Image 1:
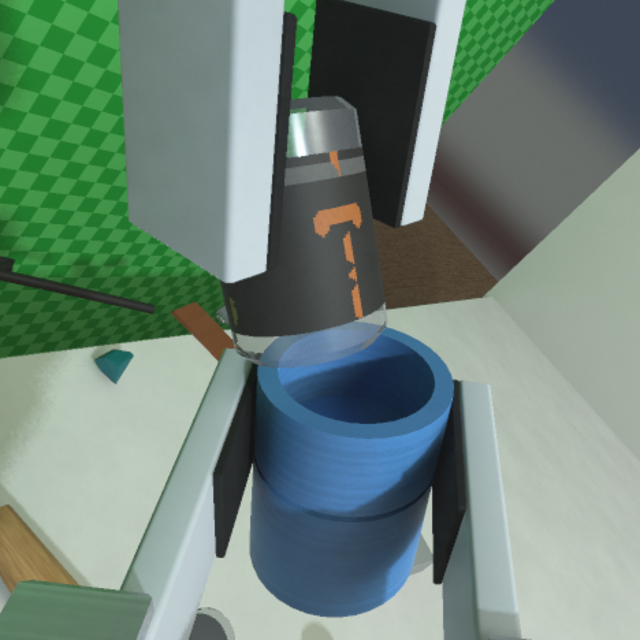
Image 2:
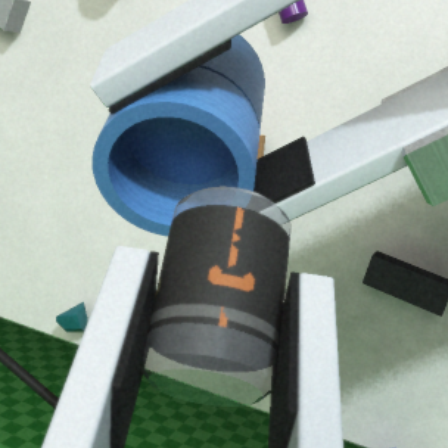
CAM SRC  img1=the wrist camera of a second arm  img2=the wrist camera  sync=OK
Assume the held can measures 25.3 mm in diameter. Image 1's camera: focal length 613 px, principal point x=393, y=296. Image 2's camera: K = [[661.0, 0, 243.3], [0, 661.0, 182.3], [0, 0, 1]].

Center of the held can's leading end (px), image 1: x=314, y=343
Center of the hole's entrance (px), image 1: x=357, y=371
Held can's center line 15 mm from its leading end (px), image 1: x=298, y=255
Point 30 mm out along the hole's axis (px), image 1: x=377, y=231
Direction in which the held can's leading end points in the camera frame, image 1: [0.14, 0.96, 0.25]
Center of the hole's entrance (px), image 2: x=173, y=174
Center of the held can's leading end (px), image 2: x=233, y=214
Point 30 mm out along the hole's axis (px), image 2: x=148, y=260
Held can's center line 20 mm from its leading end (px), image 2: x=219, y=299
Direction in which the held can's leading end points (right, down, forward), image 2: [0.13, -0.82, 0.55]
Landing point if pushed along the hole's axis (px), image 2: x=238, y=177
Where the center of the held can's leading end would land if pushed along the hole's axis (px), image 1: x=307, y=409

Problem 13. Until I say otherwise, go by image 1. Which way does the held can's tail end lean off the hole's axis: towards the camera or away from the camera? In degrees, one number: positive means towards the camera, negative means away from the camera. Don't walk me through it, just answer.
-14

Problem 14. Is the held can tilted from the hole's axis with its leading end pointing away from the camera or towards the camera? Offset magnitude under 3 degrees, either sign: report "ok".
Towards

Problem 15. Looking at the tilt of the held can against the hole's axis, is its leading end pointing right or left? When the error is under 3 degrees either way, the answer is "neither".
Right

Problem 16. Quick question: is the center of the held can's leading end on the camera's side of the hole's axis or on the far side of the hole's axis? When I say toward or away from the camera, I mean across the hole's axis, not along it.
Camera's side

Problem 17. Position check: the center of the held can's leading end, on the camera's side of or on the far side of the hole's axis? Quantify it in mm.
13.0 mm to the camera's side
